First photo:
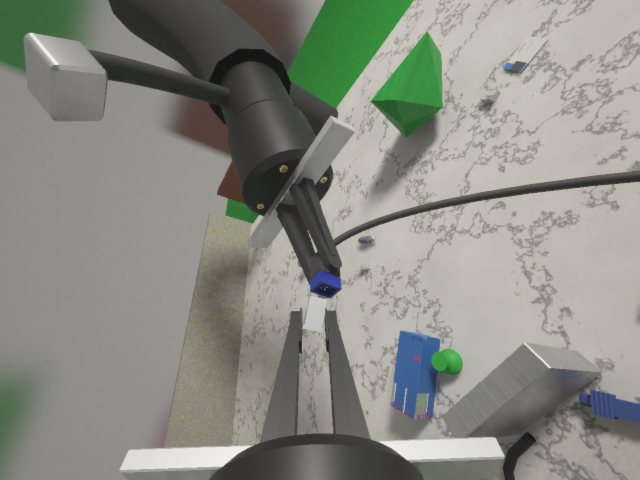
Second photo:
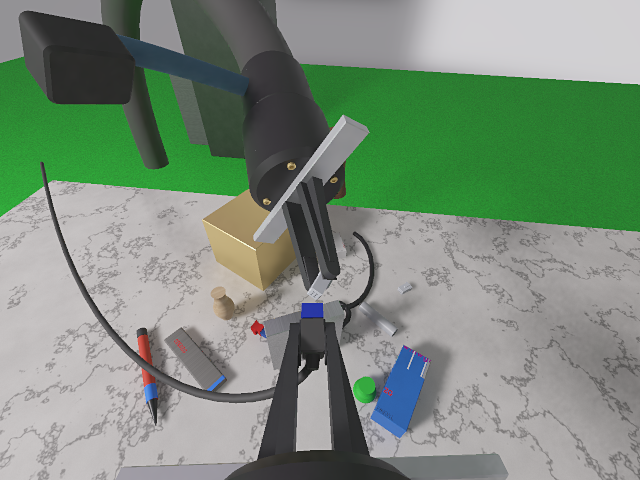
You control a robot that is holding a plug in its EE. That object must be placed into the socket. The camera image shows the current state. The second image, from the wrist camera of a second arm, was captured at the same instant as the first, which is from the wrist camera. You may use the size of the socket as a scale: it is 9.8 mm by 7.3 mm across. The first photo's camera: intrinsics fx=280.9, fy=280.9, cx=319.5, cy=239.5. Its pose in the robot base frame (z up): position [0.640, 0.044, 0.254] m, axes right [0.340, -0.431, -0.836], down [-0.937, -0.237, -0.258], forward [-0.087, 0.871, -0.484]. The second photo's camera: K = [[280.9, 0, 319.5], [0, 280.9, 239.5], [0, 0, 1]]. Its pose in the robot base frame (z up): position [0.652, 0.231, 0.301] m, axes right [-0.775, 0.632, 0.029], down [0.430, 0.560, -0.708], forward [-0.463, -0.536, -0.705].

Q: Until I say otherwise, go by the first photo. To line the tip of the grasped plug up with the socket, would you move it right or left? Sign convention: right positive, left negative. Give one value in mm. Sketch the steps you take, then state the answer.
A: Tip at (317, 298), socket at (325, 290)
Gap along the axis ≈ 5.8 mm
Pushed straight in, it lands at (317, 289)
Its miss has a component of 8.2 px left
Scale that way ≈ 1.85 px/mm
Offset = 8.2 / 1.85 = 4.4 mm
=> +4.4
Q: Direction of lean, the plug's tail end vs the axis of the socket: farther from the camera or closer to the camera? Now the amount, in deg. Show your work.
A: If it were straight, the plug would be seen about 58° from end-on
It's seen about 84° from end-on
Its tail end leans 84 - 58 = 26° farther from the camera, so its tip points closer to the camera
=> farther, 26 deg
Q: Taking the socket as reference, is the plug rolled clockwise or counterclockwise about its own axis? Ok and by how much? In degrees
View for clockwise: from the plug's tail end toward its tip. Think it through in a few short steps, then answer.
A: Across its tip, its midline runs from (309, 296) to (326, 300)
Matched to the socket, that would run from (310, 296) to (324, 300)
So it's rolled about 20° counterclockwise
=> counterclockwise, 20 deg
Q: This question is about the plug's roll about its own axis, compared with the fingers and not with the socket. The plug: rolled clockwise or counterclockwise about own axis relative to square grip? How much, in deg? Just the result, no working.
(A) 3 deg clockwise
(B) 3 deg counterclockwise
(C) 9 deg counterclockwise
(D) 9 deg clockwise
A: D
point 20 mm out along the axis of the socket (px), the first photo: (327, 324)
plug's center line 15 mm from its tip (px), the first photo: (312, 327)
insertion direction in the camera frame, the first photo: [-0.02, -0.72, 0.70]
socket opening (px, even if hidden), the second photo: (312, 308)
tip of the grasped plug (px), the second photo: (314, 294)
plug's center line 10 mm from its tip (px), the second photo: (322, 280)
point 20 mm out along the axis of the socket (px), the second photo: (311, 275)
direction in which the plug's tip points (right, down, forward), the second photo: [-0.45, 0.66, -0.60]
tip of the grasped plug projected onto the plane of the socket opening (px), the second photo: (314, 304)
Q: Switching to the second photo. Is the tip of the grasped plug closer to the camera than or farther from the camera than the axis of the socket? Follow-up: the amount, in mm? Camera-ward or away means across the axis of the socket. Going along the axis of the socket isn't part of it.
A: closer, 4.6 mm
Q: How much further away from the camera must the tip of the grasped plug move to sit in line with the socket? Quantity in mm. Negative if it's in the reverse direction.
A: +4.6
